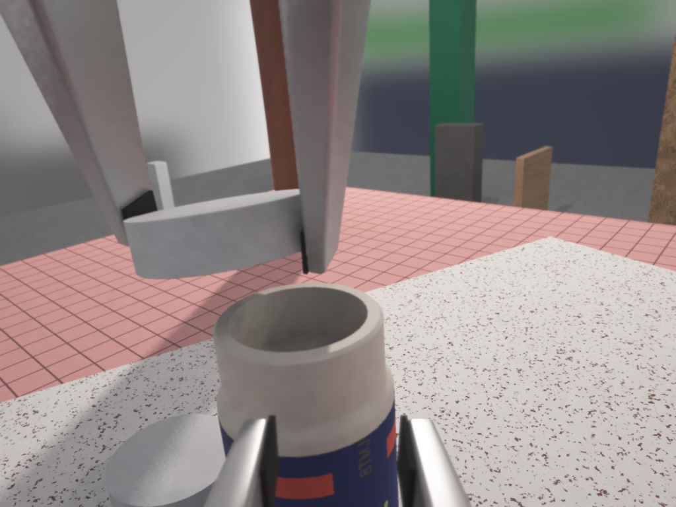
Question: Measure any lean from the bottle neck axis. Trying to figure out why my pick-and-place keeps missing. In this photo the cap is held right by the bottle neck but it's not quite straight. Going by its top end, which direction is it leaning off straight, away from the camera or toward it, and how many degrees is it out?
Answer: Away from the camera, 9°
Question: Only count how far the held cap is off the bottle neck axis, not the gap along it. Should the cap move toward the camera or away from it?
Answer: toward
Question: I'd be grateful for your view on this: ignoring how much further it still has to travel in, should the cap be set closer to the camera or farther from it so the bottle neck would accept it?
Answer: closer
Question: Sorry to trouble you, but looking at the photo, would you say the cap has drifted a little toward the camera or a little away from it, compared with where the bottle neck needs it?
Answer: away
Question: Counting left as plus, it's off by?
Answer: 18.7 mm
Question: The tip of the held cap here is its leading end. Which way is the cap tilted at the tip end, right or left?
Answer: Right
